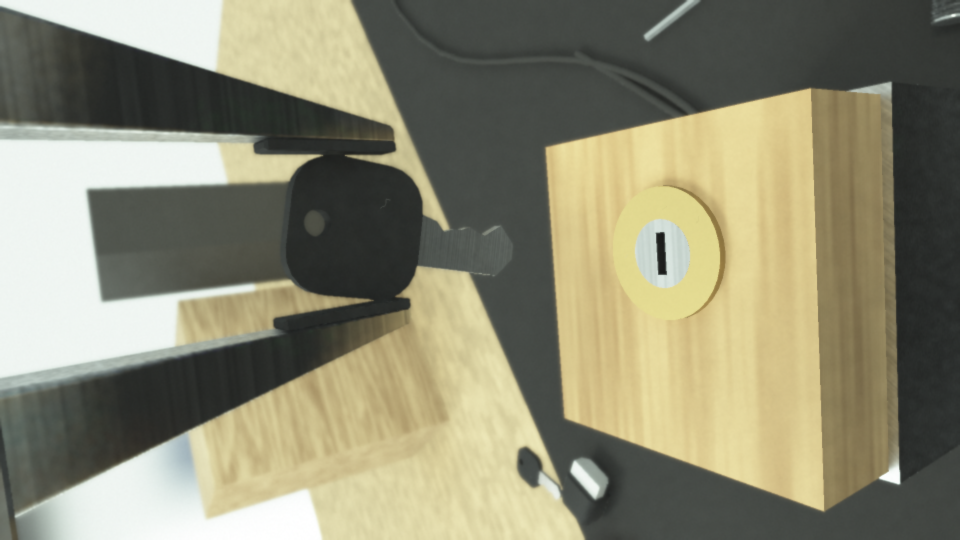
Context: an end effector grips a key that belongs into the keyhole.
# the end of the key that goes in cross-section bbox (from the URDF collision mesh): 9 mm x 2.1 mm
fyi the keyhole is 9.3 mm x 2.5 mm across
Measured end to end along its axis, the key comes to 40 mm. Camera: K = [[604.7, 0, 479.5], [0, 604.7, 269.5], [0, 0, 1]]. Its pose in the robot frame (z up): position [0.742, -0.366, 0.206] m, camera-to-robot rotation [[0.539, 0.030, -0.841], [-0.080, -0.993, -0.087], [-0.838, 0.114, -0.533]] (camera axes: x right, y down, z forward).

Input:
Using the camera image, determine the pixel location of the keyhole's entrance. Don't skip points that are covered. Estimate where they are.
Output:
[661, 253]

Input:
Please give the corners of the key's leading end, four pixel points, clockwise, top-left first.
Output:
[506, 244], [513, 244], [511, 259], [504, 259]

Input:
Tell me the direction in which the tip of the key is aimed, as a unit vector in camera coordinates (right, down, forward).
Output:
[0.83, 0.10, 0.54]

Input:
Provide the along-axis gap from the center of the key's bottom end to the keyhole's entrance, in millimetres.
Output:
40.4 mm

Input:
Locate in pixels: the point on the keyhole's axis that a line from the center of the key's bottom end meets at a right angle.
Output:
[510, 275]

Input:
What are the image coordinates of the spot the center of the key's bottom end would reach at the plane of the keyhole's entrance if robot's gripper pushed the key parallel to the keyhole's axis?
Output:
[661, 233]

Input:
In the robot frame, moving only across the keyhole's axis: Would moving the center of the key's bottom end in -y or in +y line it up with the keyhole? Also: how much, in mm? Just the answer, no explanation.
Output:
-y, 4.3 mm

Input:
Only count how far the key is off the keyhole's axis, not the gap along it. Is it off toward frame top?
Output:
Yes

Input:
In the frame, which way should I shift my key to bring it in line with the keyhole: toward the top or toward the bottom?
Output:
bottom

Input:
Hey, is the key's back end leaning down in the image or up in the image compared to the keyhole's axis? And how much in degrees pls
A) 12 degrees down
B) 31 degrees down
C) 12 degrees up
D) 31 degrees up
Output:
C

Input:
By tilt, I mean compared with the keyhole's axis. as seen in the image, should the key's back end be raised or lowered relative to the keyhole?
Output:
it should be lowered.

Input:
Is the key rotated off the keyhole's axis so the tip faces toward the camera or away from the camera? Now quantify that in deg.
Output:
away, 1 degree

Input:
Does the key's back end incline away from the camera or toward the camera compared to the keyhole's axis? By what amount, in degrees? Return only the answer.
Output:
toward, 1 degree

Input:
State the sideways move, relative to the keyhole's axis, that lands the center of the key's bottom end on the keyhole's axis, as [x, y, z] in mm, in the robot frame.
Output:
[-0.2, -4.3, 0.0]

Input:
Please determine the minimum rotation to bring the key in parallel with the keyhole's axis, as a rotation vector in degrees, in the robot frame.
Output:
[12, 0, 0]

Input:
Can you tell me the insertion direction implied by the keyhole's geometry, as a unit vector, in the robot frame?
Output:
[0.00, 0.00, -1.00]

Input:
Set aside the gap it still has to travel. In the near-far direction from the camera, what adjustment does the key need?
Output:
Move it farther from the camera.
